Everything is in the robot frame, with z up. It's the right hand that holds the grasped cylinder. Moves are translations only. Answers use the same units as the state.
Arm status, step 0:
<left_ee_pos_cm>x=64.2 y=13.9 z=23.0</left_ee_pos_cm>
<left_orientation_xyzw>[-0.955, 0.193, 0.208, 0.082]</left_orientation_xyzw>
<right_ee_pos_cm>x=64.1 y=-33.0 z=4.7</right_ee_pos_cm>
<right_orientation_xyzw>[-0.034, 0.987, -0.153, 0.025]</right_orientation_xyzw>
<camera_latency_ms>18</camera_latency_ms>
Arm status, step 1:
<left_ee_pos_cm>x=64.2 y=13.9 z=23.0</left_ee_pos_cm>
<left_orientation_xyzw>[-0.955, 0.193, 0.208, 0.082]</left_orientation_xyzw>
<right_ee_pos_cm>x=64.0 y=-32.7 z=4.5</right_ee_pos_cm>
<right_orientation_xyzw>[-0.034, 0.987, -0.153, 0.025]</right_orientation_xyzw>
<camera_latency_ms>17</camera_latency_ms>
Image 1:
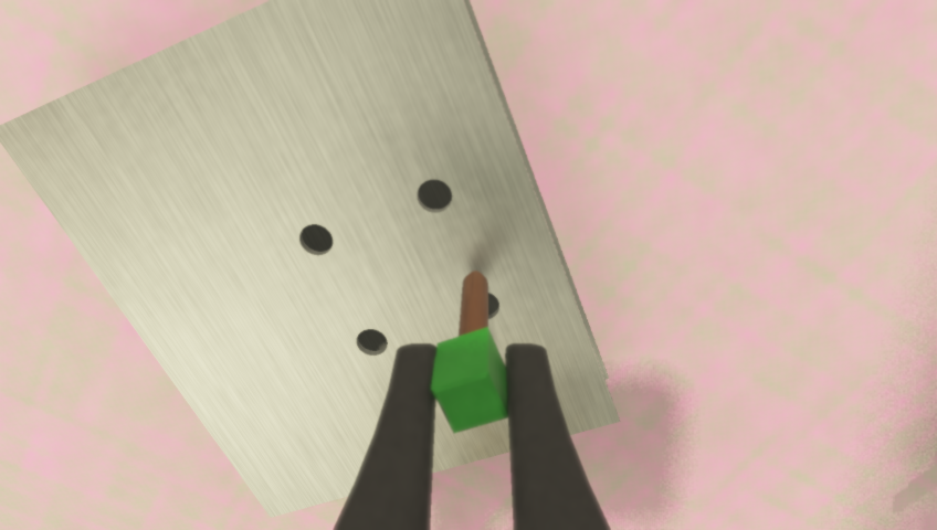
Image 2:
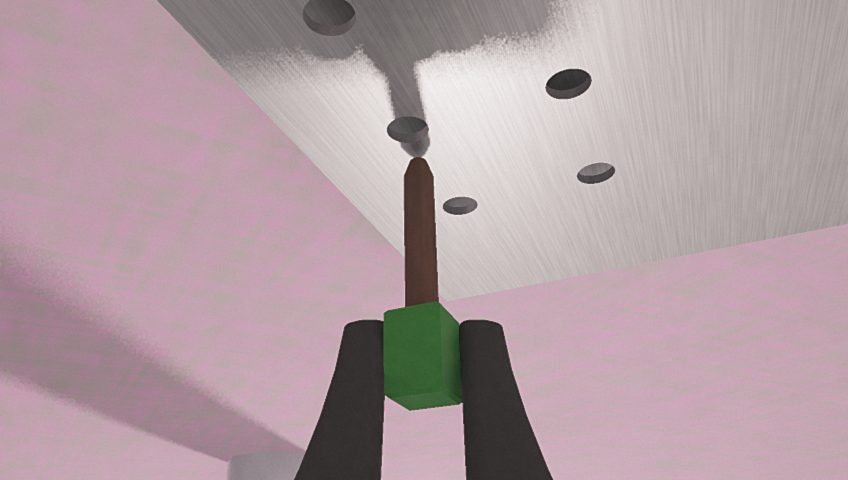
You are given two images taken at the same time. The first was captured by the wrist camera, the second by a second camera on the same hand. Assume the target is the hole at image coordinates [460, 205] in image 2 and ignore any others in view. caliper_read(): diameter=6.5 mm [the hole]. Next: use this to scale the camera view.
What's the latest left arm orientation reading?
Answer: [-0.955, 0.193, 0.208, 0.082]
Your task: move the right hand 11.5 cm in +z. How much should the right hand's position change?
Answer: x=0.0 y=0.0 z=11.5
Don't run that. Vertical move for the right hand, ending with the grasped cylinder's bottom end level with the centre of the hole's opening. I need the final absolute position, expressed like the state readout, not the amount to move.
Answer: x=64.0 y=-32.7 z=4.4
